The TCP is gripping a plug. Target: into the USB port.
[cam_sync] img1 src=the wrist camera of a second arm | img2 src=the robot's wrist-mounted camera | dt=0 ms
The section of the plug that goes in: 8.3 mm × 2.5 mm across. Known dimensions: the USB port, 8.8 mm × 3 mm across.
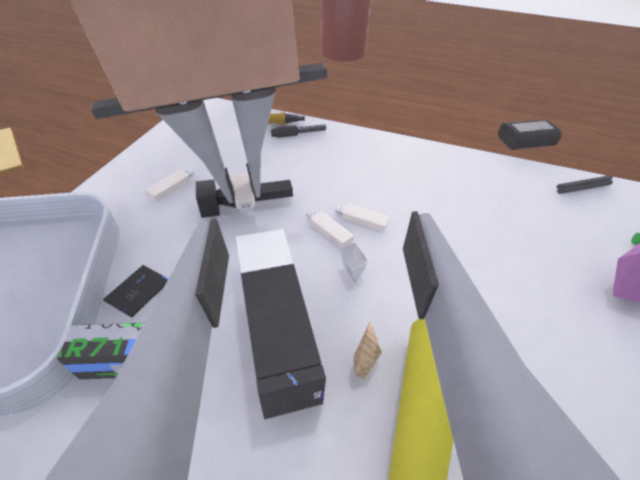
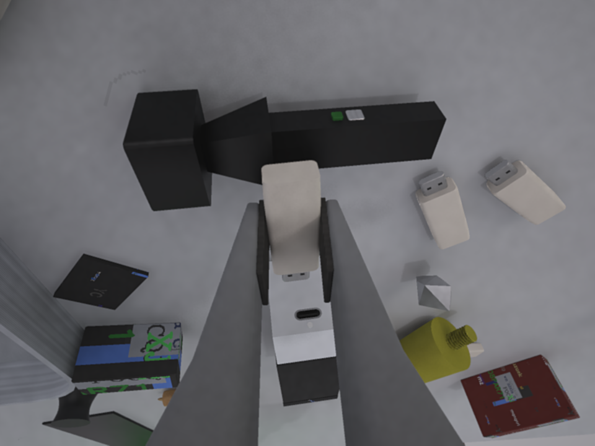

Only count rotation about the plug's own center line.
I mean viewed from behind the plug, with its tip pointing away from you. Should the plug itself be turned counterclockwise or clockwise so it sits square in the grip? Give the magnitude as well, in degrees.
Clockwise, 5°
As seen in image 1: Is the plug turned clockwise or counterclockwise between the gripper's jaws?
Clockwise
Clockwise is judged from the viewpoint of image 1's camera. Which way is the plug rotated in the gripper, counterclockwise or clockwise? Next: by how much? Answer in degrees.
Clockwise, 5°
